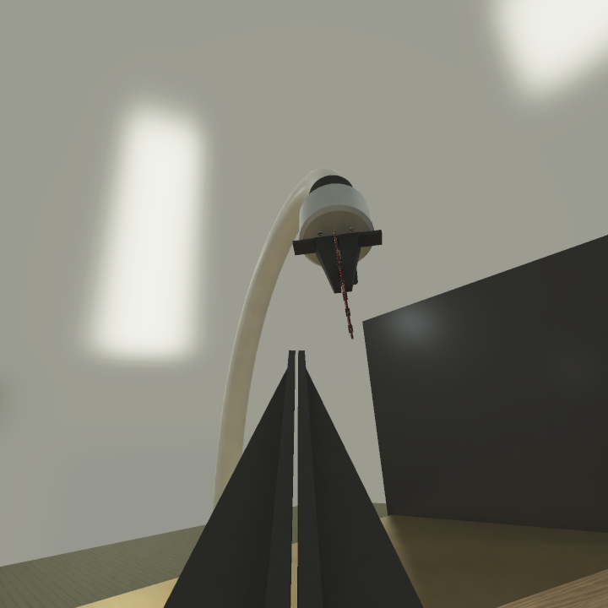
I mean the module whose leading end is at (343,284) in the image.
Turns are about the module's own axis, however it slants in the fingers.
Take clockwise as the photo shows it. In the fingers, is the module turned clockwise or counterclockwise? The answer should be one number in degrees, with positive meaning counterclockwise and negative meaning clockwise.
3
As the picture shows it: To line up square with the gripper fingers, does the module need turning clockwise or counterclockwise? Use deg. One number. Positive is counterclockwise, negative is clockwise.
-3
